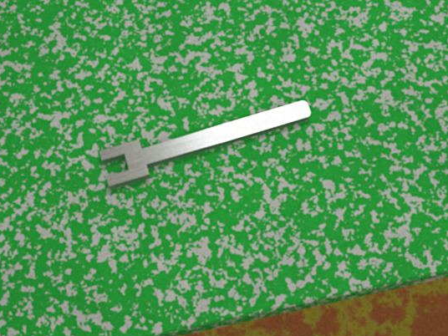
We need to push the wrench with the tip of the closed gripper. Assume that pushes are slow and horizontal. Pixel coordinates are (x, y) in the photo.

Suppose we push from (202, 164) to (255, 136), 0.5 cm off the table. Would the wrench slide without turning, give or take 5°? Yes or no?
Yes
